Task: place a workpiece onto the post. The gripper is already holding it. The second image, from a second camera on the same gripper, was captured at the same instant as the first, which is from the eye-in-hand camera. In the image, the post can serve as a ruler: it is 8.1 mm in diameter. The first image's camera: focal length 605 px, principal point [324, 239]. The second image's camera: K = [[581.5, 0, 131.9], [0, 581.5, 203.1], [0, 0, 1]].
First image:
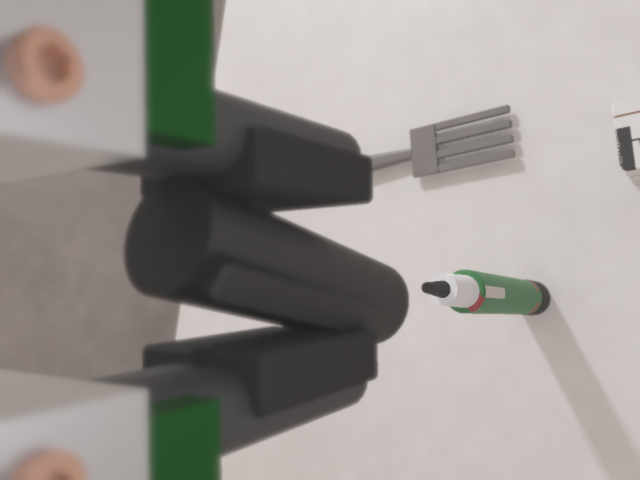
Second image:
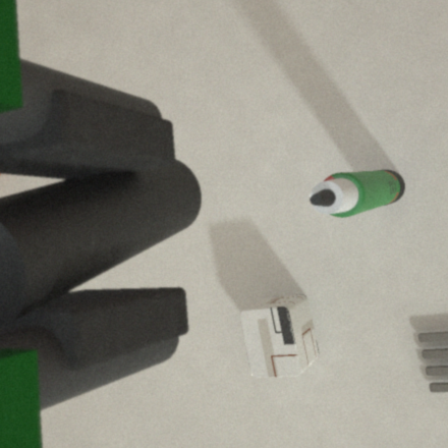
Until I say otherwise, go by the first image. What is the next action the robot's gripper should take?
Swing the workpiece's back end 8.3° down in the image, pivoting on its leading end. Shift the workpiece 3.5 mm up in the image and 11.2 mm away from the camera. Then guide it straight on.
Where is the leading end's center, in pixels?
[372, 303]
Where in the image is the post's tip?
[426, 287]
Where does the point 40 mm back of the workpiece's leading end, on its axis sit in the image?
[168, 235]
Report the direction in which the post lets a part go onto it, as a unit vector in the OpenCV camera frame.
[0.56, 0.11, 0.82]
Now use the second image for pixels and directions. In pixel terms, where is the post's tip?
[315, 199]
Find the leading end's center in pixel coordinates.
[167, 194]
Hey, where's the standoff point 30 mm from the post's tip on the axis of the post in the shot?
[265, 208]
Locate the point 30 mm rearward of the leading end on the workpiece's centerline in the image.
[46, 243]
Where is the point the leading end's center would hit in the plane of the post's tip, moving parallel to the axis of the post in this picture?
[263, 186]
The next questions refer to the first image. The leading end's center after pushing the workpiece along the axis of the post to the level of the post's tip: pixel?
[475, 307]
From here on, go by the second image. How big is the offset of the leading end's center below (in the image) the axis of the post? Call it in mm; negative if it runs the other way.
-4.3
